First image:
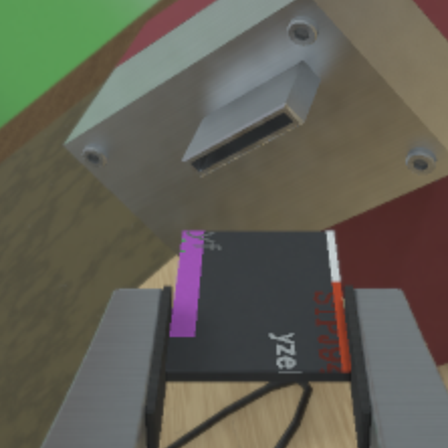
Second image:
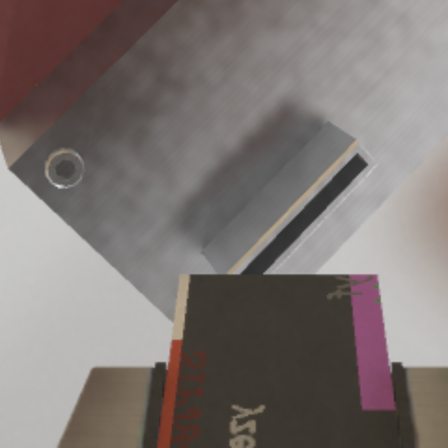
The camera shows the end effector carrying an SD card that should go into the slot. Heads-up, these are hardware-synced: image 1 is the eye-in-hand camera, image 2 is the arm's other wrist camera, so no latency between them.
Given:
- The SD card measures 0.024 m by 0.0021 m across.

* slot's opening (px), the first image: (240, 143)
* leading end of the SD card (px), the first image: (258, 236)
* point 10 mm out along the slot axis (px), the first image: (222, 181)
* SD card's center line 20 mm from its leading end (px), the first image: (258, 317)
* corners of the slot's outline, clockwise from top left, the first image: (190, 163), (284, 111), (293, 122), (199, 172)
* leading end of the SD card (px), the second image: (278, 281)
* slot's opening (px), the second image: (302, 221)
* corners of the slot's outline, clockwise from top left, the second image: (357, 152), (368, 164), (246, 291), (234, 279)
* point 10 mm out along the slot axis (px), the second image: (324, 242)
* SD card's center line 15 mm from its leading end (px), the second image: (278, 356)
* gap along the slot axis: 20.9 mm
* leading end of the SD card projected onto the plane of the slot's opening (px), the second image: (236, 232)
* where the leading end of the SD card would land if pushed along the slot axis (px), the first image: (291, 150)
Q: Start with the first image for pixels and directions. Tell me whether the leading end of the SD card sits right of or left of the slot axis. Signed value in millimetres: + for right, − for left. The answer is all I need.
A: 8.9
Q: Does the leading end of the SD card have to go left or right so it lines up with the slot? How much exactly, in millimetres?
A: 8.9 mm left
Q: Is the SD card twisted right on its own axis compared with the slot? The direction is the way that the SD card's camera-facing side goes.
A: yes
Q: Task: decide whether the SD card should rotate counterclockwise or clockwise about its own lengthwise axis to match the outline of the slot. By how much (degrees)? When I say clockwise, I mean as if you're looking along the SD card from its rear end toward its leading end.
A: 41° counterclockwise
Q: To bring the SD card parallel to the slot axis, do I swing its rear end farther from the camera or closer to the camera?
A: farther
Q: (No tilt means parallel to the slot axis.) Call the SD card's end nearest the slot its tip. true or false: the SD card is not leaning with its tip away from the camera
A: false
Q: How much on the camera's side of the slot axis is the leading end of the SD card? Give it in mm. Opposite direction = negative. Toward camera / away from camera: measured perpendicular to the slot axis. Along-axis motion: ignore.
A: 3.5
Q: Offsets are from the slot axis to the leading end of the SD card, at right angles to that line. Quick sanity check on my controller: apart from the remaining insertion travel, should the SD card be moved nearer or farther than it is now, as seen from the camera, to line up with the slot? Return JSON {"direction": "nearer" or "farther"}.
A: {"direction": "farther"}
